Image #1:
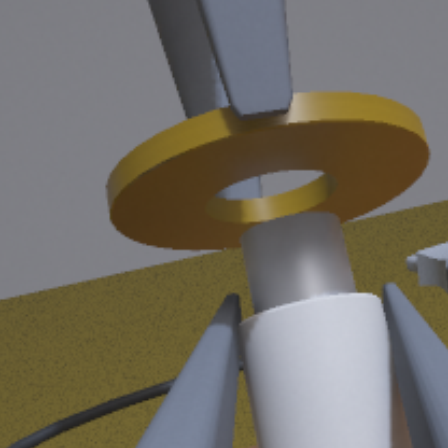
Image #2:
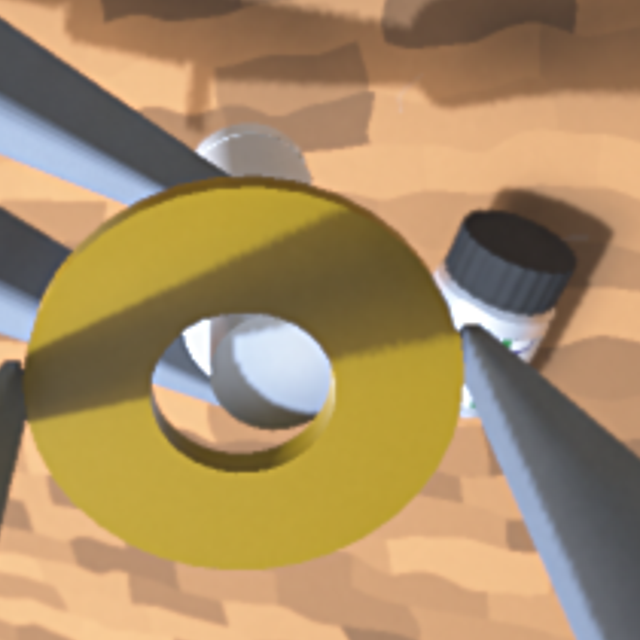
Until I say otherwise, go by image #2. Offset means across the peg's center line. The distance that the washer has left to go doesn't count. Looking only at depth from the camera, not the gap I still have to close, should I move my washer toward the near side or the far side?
Toward the far side.
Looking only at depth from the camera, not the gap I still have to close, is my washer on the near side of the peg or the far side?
It's on the near side.
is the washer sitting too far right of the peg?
no
